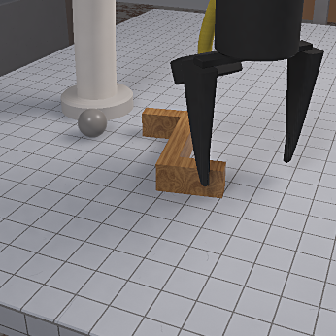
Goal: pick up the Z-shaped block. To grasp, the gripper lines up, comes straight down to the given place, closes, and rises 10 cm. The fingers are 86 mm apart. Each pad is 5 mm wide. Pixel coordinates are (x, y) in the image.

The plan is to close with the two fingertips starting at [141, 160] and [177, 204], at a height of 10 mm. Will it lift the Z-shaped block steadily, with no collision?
No
